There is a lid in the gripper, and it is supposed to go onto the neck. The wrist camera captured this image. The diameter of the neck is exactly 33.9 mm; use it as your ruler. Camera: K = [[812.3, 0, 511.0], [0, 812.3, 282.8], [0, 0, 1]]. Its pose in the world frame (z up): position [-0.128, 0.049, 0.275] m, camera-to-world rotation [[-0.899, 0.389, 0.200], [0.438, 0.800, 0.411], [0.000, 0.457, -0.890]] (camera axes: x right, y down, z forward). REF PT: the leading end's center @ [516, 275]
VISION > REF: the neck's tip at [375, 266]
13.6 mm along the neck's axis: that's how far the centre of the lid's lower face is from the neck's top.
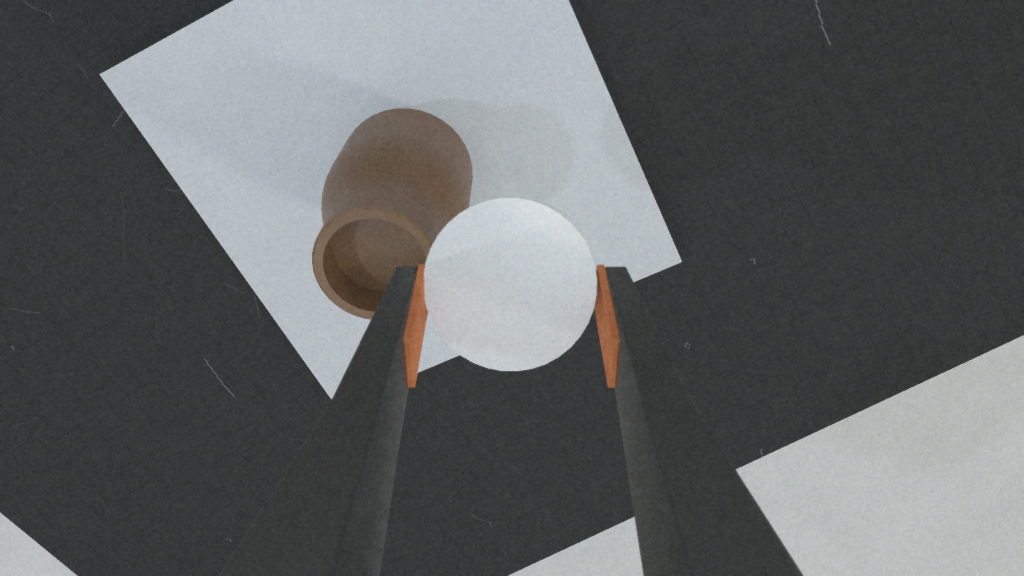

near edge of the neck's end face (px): [382, 210]
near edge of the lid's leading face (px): [534, 199]
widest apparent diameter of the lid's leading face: 156 px
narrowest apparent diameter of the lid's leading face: 154 px
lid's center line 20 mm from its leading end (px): [509, 285]
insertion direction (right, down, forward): [0.00, -0.46, 0.89]
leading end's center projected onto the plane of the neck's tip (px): [516, 252]
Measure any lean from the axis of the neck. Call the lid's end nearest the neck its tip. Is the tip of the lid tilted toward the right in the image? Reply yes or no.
yes
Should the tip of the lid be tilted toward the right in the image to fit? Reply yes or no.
no
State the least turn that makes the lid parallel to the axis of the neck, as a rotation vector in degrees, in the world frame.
[-21, 4, 0]
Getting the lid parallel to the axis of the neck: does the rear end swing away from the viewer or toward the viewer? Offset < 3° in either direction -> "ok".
away
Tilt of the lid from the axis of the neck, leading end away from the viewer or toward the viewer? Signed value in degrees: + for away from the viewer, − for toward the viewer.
20
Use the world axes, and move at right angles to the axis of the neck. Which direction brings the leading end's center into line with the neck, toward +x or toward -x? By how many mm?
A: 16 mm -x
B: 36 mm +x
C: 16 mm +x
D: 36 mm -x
B
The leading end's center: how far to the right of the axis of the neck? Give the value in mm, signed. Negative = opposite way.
36
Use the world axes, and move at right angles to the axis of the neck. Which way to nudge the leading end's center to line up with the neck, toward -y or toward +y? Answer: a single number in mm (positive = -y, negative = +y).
13
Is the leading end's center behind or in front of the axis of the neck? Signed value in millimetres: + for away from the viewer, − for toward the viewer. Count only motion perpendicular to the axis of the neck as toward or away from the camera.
-11
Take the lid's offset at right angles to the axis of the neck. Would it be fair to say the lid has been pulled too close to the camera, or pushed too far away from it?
pulled
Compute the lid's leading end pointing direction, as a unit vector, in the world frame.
[0.08, 0.36, -0.93]
